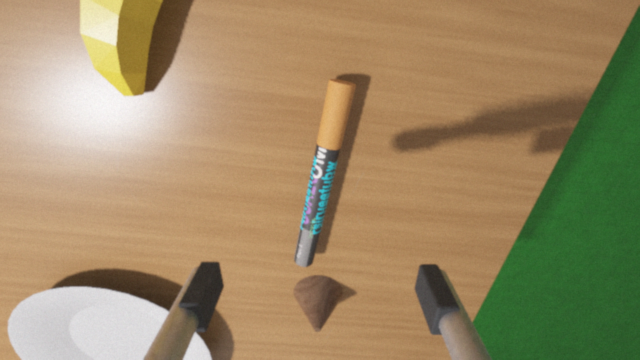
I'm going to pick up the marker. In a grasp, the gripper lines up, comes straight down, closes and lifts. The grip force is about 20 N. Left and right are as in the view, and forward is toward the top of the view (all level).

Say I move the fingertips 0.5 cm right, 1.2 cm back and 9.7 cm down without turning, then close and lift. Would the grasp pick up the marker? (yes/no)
yes
